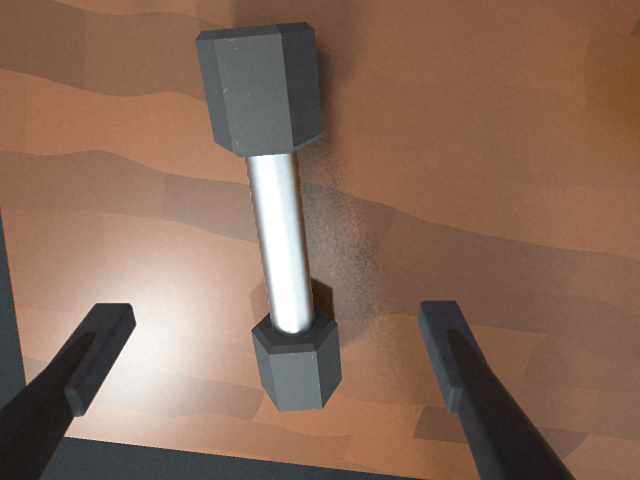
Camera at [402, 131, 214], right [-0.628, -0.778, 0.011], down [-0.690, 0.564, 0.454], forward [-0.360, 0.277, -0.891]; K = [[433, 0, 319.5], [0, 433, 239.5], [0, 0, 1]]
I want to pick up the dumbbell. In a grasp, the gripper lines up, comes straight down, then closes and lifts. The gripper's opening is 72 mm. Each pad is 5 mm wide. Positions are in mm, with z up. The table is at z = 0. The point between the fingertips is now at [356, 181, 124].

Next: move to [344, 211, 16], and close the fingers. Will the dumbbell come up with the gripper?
Yes

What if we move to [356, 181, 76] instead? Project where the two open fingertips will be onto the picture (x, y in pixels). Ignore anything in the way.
[184, 232] and [389, 231]

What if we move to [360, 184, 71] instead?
[174, 225] and [373, 224]

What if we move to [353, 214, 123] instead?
[65, 381] and [322, 379]

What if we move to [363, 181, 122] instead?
[117, 292] and [401, 290]
